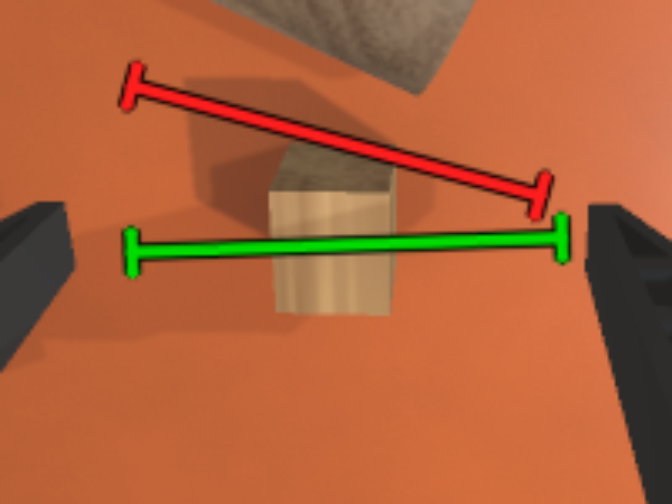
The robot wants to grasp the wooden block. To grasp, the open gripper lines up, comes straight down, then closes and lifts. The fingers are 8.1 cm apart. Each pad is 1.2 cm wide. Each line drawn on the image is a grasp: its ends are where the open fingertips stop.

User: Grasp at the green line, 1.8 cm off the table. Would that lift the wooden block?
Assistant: Yes.
